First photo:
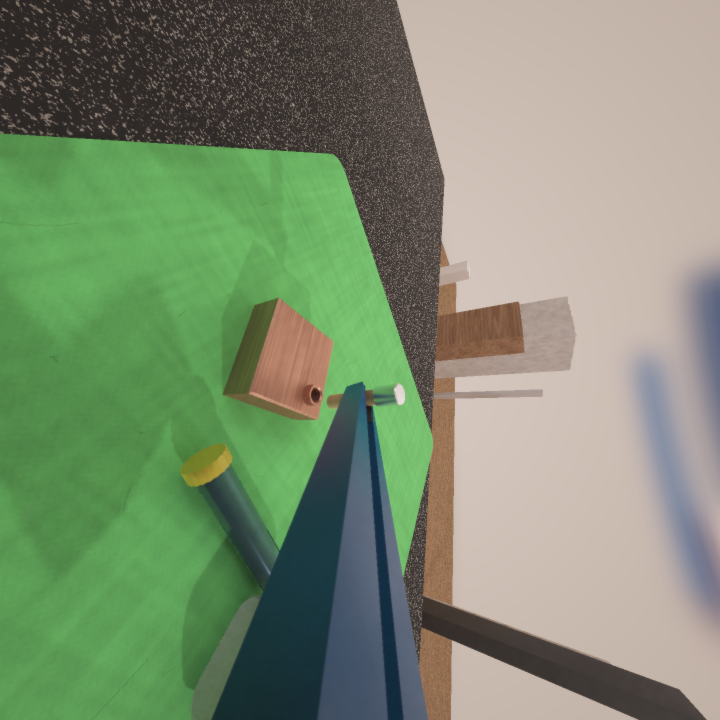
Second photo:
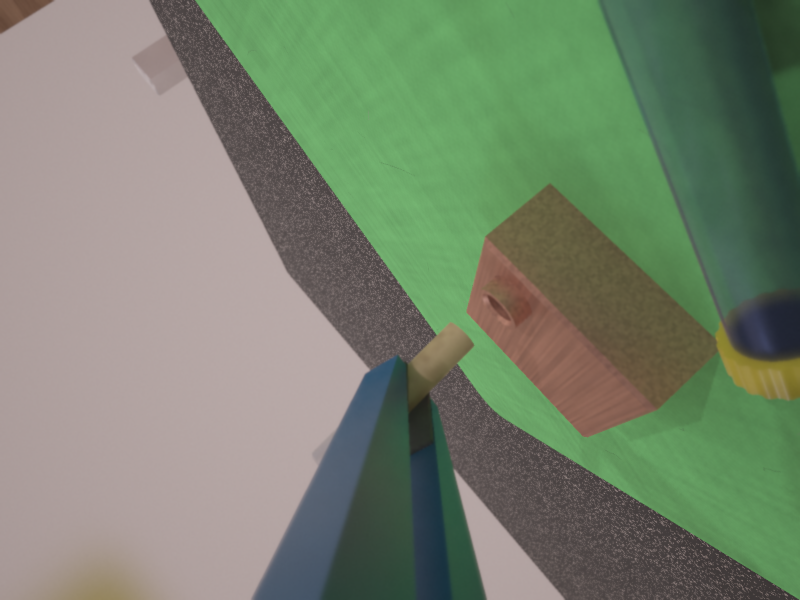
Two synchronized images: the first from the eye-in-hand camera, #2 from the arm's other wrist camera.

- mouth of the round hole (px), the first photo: (316, 394)
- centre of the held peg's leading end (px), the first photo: (331, 401)
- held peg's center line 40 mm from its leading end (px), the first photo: (397, 394)
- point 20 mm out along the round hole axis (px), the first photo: (345, 393)
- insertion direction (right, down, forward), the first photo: [-0.85, 0.10, 0.51]
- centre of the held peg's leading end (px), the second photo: (461, 334)
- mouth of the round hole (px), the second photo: (496, 309)
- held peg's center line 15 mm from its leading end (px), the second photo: (414, 382)
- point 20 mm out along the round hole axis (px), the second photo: (432, 365)
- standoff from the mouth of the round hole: 11.0 mm
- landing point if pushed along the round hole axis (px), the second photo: (498, 303)
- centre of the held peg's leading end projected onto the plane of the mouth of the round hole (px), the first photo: (315, 402)
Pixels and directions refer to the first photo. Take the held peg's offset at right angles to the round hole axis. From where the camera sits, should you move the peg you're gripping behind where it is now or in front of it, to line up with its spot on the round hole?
Behind
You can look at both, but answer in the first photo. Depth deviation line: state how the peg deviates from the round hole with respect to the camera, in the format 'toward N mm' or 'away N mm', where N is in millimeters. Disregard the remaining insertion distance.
toward 1.0 mm
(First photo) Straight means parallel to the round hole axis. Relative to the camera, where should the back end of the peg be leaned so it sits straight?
Away from the camera
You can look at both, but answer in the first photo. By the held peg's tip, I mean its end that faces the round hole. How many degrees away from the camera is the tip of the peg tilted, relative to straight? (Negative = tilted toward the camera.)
3°
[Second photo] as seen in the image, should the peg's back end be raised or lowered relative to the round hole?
it should be raised.
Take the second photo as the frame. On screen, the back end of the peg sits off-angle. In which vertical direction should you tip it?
Up
